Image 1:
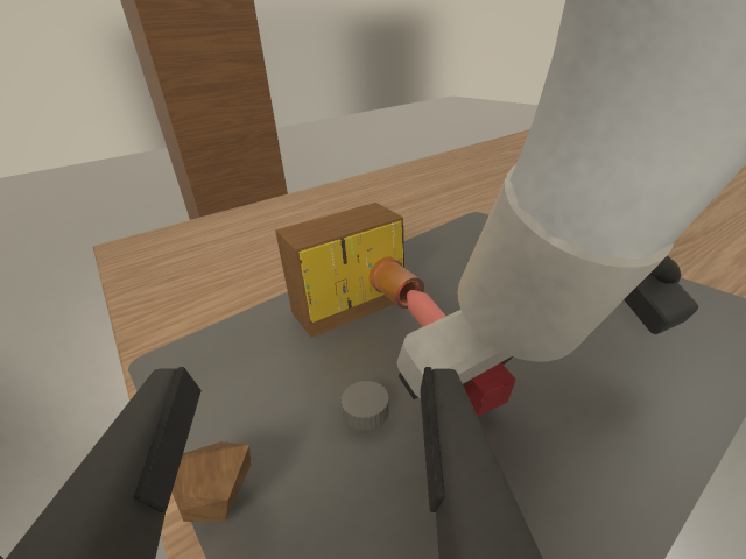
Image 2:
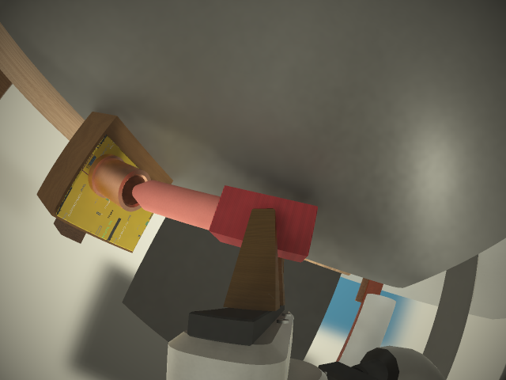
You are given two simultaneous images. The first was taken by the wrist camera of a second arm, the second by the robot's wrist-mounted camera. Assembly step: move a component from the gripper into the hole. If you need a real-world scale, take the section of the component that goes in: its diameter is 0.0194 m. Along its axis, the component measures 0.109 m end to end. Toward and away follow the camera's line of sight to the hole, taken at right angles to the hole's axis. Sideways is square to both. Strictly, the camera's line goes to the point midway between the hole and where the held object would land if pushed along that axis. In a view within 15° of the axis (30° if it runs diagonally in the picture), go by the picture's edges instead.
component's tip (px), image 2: (136, 191)
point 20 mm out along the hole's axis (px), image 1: (425, 304)
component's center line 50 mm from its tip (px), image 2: (204, 210)
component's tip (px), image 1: (411, 293)
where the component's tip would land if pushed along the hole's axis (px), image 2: (135, 190)
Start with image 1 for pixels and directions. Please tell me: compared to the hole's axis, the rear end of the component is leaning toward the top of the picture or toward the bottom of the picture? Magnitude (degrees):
down, 11°
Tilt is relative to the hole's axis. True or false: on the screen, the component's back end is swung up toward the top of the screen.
False
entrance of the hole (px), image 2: (135, 191)
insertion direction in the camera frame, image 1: [-0.52, -0.42, 0.75]
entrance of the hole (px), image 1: (410, 293)
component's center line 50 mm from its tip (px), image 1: (445, 335)
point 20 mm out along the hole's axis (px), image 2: (155, 201)
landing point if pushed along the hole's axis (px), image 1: (410, 293)
